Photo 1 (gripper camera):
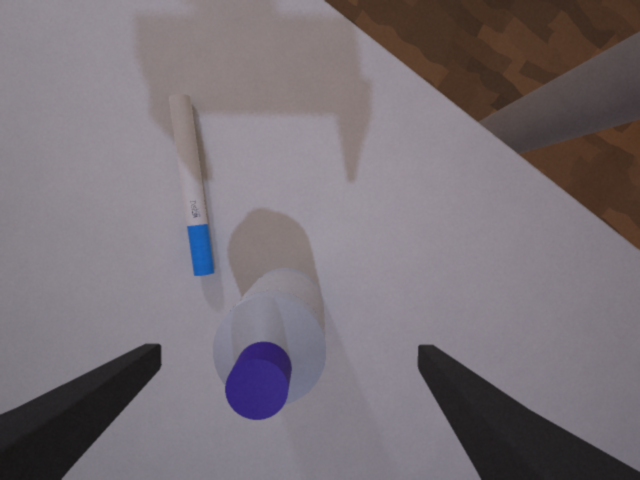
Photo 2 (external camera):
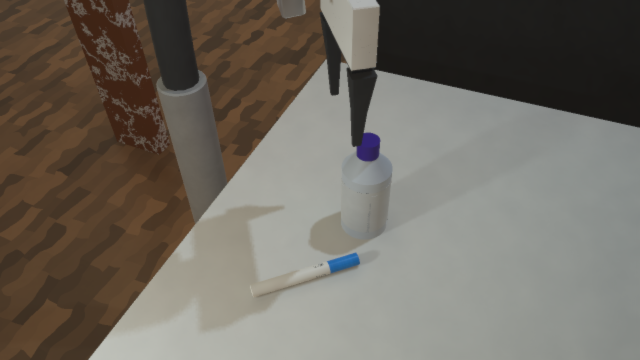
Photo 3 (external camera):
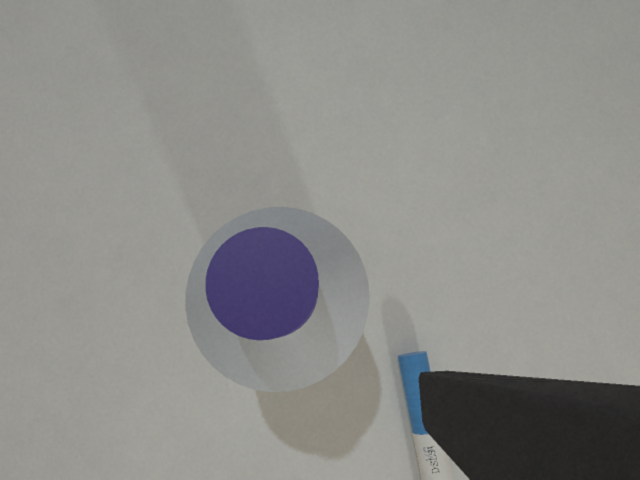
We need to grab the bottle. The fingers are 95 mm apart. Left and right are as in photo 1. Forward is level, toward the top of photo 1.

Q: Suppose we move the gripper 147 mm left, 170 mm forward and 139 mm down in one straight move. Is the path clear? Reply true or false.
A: true
